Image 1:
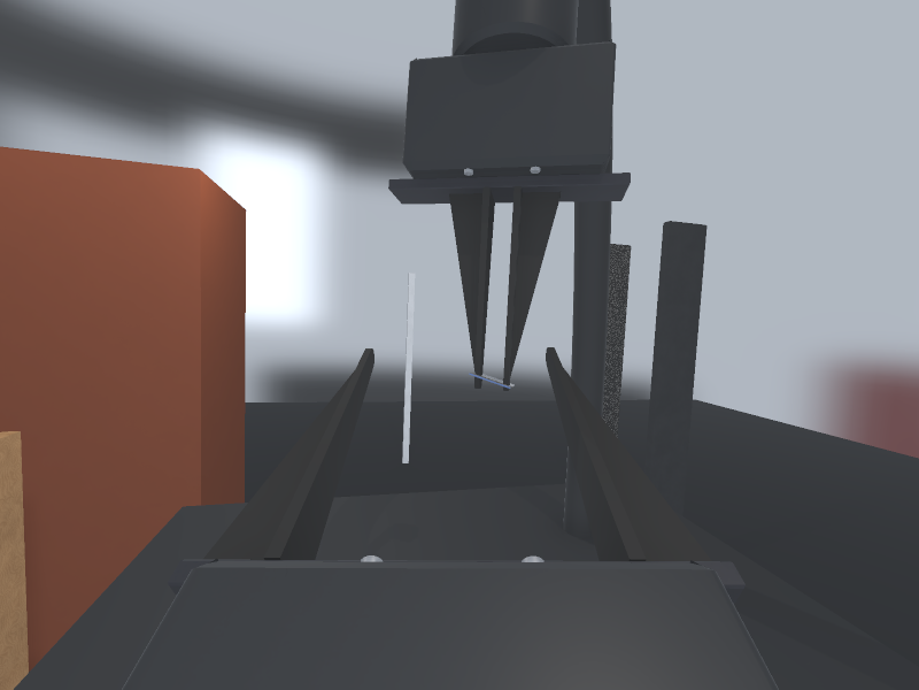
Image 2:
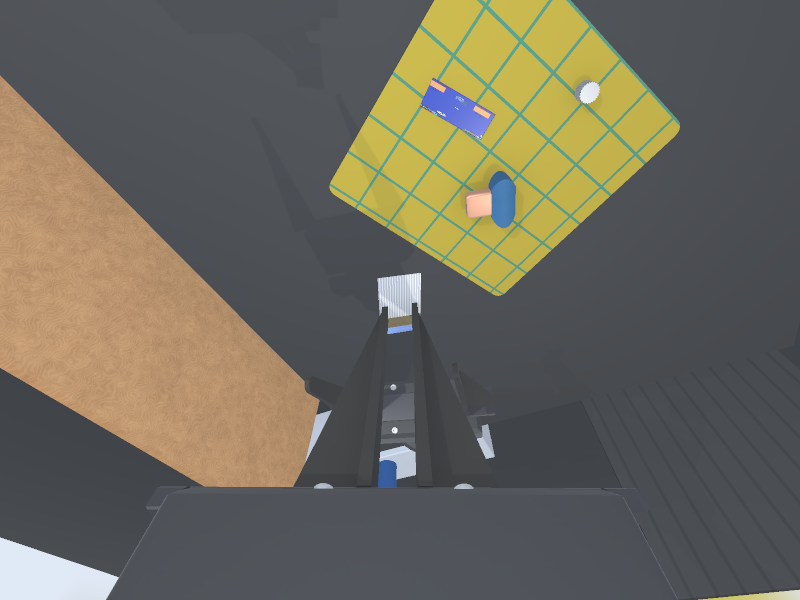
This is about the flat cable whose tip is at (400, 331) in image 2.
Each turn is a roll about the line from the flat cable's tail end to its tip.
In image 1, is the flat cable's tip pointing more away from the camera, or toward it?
Toward

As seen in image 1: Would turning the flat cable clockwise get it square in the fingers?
No

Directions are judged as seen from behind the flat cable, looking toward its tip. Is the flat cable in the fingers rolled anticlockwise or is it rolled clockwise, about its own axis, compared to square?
Anticlockwise
